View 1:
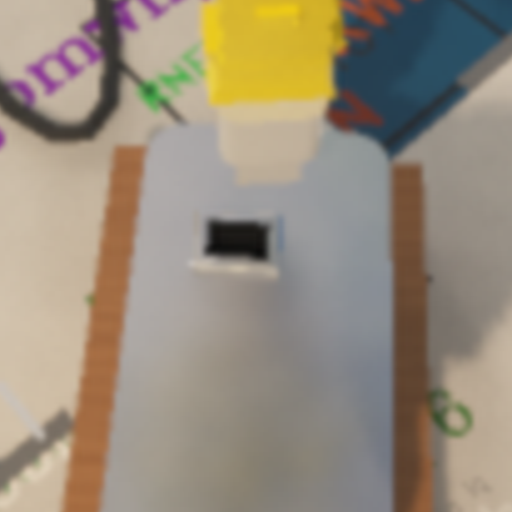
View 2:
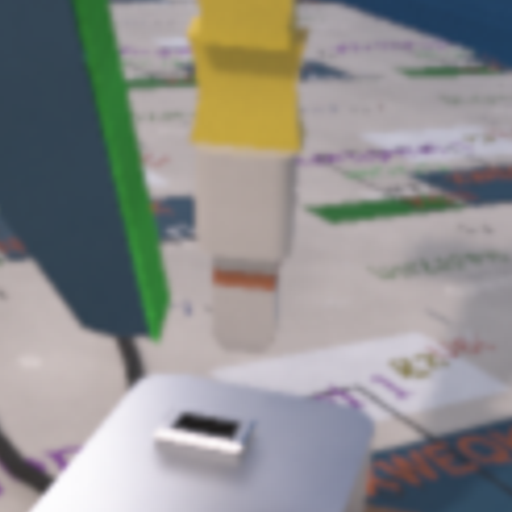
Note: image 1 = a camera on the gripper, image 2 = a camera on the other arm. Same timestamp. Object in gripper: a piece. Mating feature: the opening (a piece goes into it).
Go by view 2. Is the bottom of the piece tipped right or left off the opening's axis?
right
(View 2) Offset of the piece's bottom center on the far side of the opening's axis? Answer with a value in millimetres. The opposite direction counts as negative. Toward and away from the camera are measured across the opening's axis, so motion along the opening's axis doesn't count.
4.5
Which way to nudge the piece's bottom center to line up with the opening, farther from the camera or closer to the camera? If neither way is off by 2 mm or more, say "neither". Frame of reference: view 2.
closer
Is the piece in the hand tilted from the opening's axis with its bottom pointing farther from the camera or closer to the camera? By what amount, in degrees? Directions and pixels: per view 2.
farther, 11°
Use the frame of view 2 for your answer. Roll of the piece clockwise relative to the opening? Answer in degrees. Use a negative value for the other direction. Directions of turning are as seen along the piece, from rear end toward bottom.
-7
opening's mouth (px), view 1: x=237, y=239
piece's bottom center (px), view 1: x=266, y=170
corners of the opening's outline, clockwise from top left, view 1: x=207, y=218, x=270, y=222, x=268, y=261, x=204, y=256
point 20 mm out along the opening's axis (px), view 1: x=239, y=172
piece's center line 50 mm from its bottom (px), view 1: x=272, y=8
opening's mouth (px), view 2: x=206, y=425
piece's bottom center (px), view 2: x=245, y=345
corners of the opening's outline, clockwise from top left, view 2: x=181, y=411, x=243, y=422, x=232, y=440, x=169, y=428
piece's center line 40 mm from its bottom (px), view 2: x=248, y=82
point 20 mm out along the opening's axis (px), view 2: x=214, y=299
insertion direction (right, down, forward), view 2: [-0.12, 0.85, 0.52]
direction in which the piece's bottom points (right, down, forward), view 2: [-0.07, 0.74, 0.67]
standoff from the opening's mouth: 11.5 mm
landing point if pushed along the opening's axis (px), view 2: x=240, y=414
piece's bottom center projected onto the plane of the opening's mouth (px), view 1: x=263, y=208
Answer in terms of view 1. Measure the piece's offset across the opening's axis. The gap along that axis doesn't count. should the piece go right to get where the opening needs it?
no
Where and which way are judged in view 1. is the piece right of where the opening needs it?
yes
